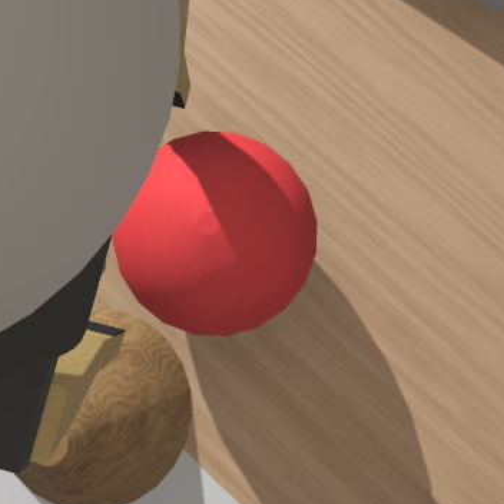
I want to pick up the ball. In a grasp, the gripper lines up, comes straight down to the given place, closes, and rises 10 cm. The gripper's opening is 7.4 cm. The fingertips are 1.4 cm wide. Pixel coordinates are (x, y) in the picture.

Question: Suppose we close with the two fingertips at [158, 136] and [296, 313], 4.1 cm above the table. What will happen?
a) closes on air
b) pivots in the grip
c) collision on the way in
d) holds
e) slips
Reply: d
